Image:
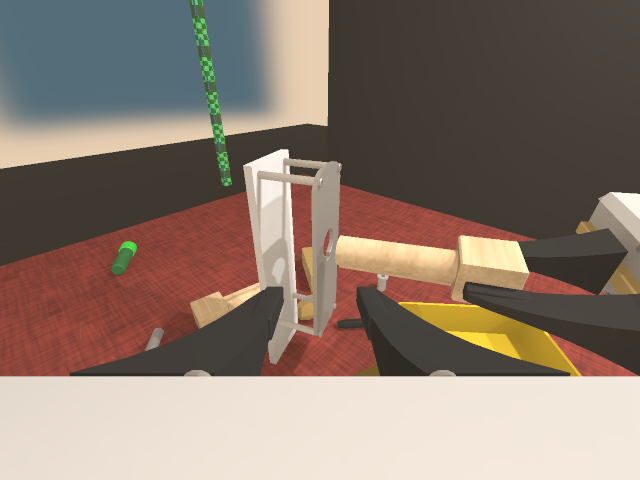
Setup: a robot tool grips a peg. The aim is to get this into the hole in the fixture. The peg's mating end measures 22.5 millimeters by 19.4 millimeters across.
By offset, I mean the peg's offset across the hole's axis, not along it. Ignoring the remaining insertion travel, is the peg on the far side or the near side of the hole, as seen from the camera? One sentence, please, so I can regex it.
It is on the near side.

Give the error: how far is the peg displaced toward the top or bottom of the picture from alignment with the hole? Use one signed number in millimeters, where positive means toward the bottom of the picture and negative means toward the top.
+3 mm

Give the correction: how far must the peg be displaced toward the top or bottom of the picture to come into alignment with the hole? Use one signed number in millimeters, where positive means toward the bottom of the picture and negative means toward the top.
-3 mm

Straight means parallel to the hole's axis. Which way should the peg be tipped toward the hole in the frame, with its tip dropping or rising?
rising

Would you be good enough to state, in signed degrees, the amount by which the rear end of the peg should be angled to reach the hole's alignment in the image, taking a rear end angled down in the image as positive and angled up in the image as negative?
+3°

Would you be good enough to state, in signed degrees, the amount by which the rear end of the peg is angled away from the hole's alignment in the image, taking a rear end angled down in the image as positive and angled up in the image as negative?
-3°
